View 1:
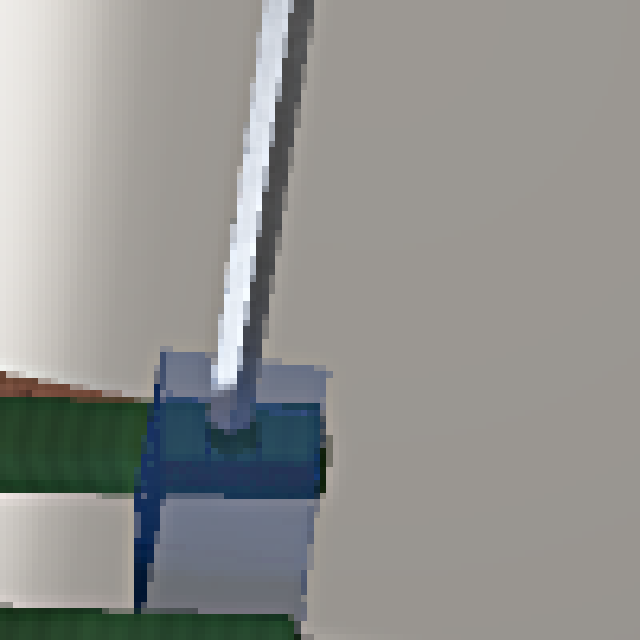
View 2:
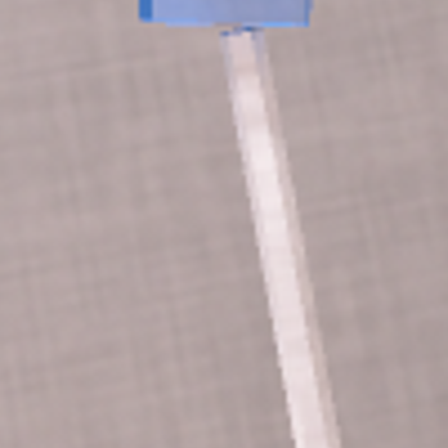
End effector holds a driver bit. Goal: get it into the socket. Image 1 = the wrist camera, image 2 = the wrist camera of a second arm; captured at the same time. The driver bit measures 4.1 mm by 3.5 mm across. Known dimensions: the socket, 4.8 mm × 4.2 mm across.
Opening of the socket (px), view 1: (233, 433)
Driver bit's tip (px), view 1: (229, 416)
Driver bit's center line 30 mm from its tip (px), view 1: (269, 138)
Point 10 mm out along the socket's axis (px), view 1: (236, 366)
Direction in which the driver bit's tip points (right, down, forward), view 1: [-0.14, 0.81, 0.57]
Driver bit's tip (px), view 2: (240, 29)
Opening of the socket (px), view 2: (227, 23)
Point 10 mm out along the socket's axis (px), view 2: (224, 132)
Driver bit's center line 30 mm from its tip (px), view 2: (300, 351)
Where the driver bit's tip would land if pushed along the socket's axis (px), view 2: (240, 23)
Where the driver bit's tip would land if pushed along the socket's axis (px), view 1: (229, 420)
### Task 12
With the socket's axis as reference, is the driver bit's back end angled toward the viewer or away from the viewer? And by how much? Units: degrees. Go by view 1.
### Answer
Away, 12°
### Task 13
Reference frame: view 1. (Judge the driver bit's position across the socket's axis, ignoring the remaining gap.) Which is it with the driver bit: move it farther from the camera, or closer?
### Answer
Move it closer to the camera, 1.3 mm.
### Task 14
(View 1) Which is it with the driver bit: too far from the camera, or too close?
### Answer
Too far from the camera, 1.3 mm.
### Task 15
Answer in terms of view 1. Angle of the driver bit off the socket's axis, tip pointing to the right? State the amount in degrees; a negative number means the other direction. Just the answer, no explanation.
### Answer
-4
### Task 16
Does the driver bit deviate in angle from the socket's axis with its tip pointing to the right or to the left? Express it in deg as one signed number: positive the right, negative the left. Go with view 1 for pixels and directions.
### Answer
-4
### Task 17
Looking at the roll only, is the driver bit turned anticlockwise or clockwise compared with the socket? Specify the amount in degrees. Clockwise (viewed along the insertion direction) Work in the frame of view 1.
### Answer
Unclear from this view: probably between 8° clockwise and 22° anticlockwise. A closer look or another angle would help.
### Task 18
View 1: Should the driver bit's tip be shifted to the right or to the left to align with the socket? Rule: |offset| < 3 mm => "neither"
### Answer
neither
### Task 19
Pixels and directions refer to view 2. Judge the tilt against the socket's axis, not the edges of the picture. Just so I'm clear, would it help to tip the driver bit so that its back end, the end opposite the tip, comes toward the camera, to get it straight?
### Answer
Yes
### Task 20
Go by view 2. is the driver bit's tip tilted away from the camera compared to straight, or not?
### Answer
no
